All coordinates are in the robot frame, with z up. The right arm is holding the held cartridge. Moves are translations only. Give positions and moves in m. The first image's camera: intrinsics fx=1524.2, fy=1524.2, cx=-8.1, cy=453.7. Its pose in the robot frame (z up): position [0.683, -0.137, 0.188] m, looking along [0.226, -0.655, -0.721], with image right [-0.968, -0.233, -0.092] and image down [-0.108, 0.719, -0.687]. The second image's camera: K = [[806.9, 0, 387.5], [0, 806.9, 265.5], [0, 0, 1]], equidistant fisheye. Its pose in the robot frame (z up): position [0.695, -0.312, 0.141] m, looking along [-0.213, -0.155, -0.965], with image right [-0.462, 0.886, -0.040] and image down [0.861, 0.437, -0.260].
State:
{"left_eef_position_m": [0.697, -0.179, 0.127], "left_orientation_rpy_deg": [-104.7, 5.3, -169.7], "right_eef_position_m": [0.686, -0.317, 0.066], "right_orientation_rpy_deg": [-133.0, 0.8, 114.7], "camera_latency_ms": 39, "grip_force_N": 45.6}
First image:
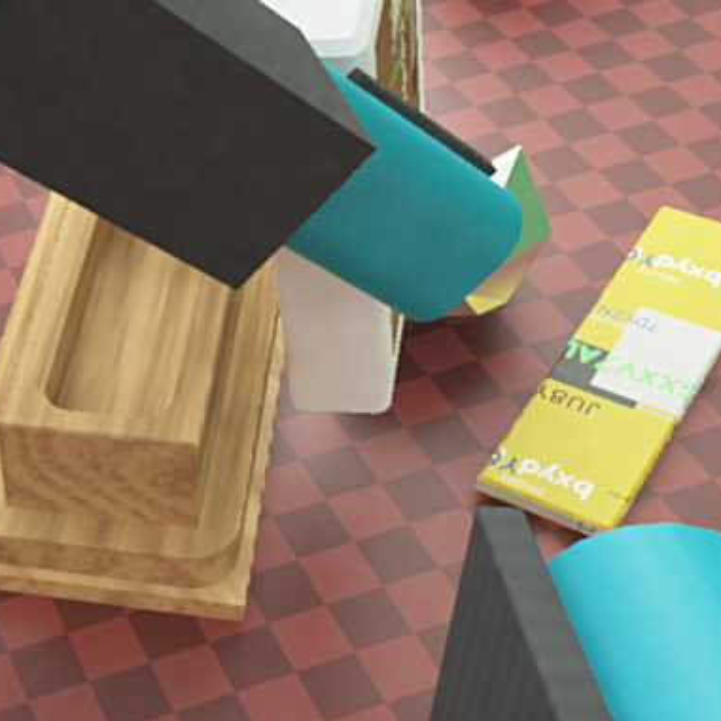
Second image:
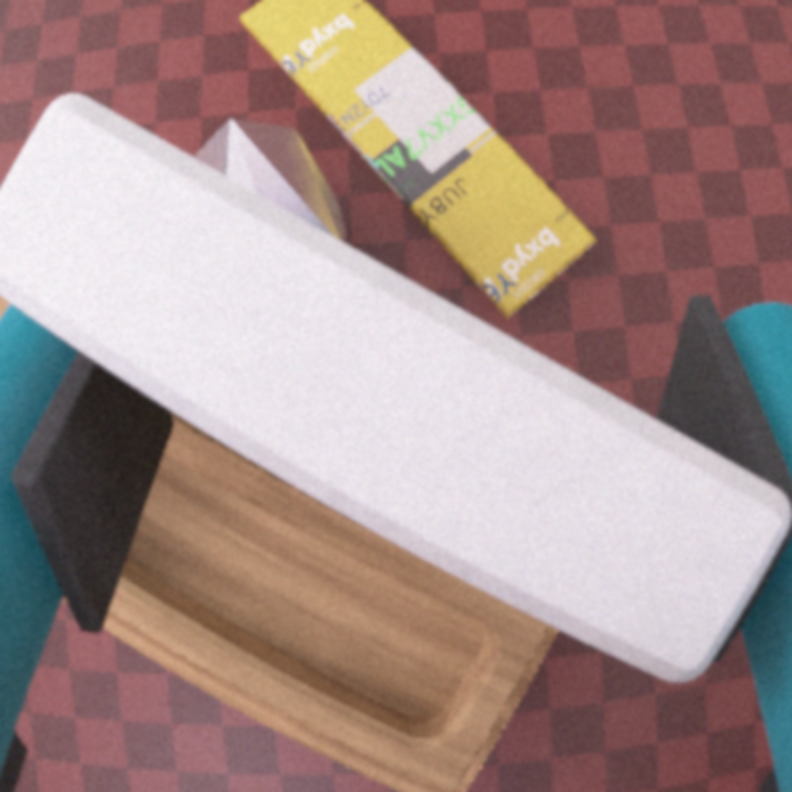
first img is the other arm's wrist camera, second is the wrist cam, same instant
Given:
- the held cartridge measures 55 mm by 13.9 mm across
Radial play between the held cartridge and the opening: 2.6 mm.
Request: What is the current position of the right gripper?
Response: [0.686, -0.317, 0.066]

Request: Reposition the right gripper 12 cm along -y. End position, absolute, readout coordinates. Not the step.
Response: [0.686, -0.437, 0.066]

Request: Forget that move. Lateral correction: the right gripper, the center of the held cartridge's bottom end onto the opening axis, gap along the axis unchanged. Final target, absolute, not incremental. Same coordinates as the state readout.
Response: [0.721, -0.317, 0.066]
